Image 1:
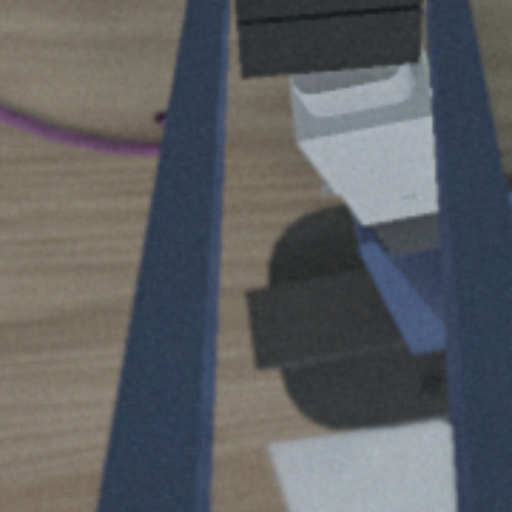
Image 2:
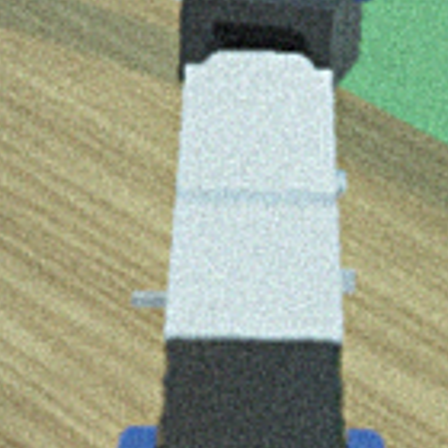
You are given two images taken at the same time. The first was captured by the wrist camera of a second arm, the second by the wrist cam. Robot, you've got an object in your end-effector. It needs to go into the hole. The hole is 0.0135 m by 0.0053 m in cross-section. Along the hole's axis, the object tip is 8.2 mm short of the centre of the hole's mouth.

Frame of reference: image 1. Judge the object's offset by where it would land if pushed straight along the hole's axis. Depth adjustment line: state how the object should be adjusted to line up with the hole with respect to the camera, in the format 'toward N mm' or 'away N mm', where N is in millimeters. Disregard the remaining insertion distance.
toward 1 mm
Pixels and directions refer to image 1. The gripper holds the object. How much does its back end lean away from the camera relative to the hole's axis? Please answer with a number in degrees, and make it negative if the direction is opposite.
+17
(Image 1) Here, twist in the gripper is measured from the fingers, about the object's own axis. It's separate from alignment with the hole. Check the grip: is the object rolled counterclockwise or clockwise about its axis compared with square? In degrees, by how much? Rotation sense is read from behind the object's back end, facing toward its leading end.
0 degrees
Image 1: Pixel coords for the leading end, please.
(346, 67)
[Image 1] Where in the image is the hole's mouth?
(325, 31)
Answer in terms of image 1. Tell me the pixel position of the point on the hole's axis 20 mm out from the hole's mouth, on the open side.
(326, 137)
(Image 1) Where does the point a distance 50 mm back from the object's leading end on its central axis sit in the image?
(409, 183)
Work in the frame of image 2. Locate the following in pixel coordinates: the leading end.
(258, 71)
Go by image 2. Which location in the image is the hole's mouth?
(254, 46)
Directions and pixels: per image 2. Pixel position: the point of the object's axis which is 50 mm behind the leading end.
(254, 332)
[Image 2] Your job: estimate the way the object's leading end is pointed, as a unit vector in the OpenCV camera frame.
[-0.03, -0.66, 0.75]
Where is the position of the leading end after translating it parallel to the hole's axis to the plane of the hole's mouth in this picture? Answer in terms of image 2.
(273, 57)
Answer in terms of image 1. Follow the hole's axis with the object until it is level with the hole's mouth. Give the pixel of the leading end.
(346, 21)
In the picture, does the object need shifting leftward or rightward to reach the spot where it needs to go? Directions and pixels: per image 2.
It needs shifting leftward.
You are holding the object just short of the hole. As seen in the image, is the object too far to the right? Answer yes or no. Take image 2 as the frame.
Yes
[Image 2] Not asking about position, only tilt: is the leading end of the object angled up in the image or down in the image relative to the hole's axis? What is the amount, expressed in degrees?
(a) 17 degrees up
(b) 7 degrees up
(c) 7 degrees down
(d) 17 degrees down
a
